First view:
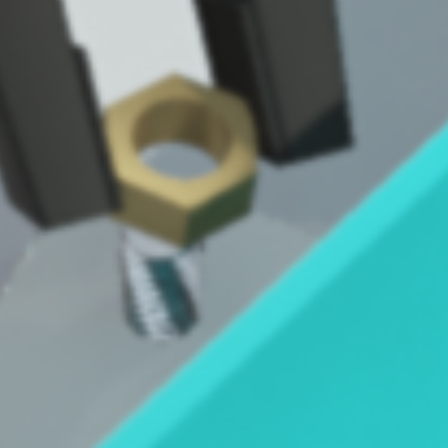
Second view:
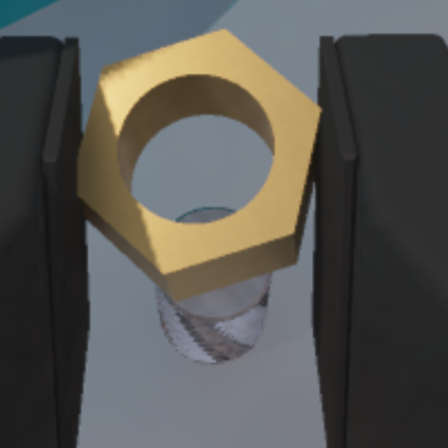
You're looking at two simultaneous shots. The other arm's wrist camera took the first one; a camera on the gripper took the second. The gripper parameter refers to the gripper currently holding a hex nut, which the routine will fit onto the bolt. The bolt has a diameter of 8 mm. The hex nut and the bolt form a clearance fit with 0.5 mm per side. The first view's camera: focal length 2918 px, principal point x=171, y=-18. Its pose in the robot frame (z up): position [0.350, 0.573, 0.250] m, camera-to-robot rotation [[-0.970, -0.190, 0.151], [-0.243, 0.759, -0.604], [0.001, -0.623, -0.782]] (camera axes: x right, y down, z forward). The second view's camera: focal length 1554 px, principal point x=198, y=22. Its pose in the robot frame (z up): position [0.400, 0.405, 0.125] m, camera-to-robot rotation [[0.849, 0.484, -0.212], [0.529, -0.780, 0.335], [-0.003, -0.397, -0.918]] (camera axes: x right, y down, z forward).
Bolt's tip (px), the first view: x=161, y=223
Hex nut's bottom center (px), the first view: x=175, y=183
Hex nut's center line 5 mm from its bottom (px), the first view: x=179, y=150
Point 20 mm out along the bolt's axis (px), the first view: x=161, y=94
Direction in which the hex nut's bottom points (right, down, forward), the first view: [-0.08, 0.64, 0.77]
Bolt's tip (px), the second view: x=213, y=262
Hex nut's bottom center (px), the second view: x=205, y=184
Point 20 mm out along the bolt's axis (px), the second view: x=215, y=166
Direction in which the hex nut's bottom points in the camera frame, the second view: [0.09, 0.40, 0.91]
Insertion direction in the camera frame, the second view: [0.00, 0.40, 0.92]
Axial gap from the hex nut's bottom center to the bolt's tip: 9.4 mm
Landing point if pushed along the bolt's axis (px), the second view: x=205, y=227
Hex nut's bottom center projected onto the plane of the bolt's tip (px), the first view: x=175, y=242

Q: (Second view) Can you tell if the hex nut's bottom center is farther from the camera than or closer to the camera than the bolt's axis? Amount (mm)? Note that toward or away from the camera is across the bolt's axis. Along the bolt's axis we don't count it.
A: Farther, 2.3 mm

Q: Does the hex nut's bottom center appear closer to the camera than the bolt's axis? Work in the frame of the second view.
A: No

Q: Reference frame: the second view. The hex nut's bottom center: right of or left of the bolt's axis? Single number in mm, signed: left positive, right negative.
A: +0.6

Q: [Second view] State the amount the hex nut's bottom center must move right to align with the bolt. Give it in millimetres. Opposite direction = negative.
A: +0.6

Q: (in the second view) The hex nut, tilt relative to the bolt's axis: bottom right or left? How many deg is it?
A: Right, 5 degrees

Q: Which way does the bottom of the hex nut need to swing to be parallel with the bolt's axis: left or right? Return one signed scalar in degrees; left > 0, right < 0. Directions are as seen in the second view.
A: +5
